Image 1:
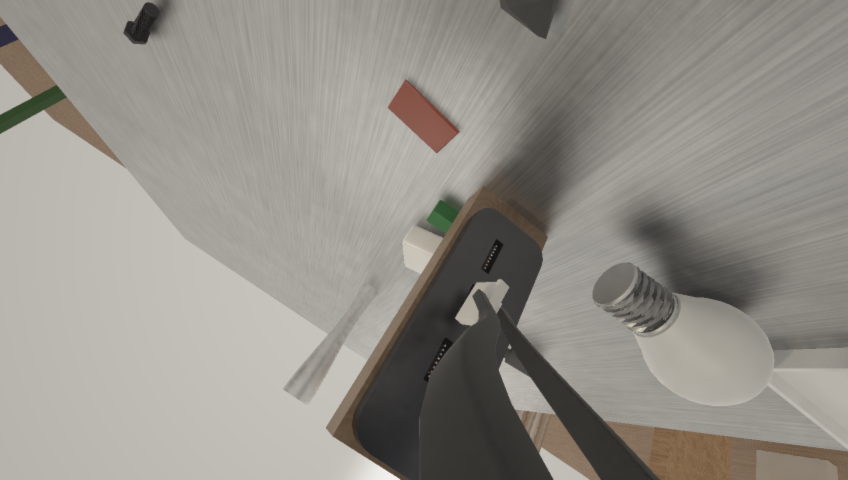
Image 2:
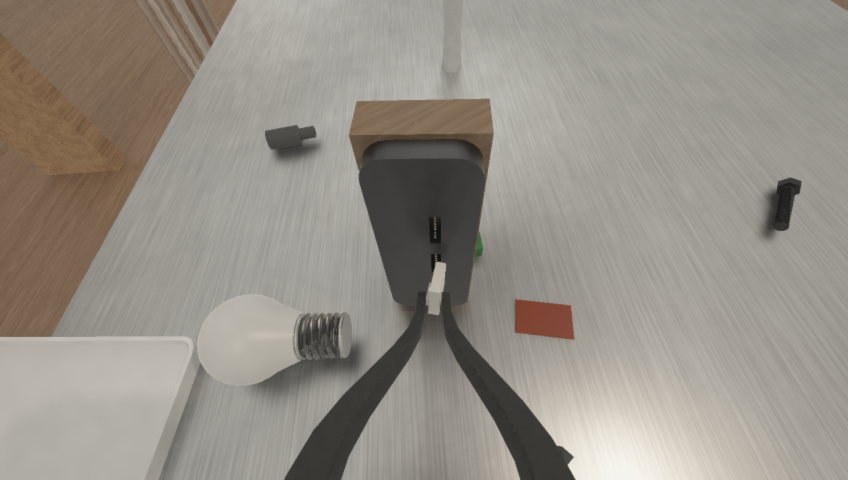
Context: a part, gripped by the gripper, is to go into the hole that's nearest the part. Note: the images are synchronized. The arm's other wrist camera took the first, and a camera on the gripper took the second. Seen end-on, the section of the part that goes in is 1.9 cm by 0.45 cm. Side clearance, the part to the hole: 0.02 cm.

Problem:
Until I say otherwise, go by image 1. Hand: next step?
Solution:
Swing the part's tail end 11 degrees up in the image and 2 degrees closer to the camera, pivoting on its leading end. Move the part 3.1 mm farther from the camera. Then guide it straight in.
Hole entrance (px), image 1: (468, 303)
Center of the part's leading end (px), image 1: (469, 302)
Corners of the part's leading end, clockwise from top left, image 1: (476, 282), (483, 288), (461, 324), (454, 318)
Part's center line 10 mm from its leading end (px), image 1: (483, 303)
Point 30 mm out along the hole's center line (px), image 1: (507, 291)
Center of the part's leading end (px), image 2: (440, 273)
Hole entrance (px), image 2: (436, 264)
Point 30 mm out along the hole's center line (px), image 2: (435, 323)
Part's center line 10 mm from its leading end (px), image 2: (436, 291)
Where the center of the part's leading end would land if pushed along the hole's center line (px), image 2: (440, 262)
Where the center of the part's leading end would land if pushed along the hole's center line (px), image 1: (462, 305)

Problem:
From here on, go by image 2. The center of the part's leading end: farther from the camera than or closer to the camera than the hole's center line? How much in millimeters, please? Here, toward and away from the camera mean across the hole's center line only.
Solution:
2.2 mm closer

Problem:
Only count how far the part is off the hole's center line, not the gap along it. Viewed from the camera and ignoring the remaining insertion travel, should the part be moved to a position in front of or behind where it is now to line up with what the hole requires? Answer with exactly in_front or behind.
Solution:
behind

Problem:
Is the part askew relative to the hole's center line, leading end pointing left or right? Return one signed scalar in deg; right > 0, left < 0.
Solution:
10

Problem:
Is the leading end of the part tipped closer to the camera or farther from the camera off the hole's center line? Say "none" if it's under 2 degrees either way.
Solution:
Farther

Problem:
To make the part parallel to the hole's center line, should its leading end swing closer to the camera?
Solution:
Yes
